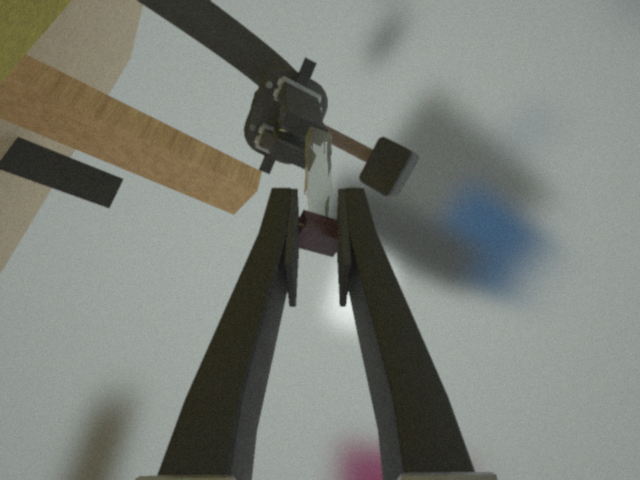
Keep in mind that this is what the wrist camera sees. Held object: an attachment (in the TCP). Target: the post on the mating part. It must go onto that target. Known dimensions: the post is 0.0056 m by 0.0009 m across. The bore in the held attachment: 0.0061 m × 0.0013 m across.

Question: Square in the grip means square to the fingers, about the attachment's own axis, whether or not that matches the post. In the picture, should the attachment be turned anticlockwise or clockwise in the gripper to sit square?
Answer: anticlockwise
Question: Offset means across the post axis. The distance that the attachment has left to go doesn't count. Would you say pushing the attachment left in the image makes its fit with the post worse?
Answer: No
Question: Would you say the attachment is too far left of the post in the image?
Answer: No
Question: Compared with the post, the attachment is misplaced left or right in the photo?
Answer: Right
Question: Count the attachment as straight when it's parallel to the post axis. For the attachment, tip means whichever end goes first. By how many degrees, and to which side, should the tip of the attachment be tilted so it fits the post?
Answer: 10° to the left
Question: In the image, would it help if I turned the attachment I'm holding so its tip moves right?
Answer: No
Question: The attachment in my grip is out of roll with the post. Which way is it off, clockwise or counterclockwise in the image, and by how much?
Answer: Counterclockwise, by 5°.
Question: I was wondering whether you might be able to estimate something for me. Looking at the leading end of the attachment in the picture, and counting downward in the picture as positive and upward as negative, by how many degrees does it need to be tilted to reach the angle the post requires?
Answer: +28°
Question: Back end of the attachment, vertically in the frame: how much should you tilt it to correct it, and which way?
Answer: 28°, up
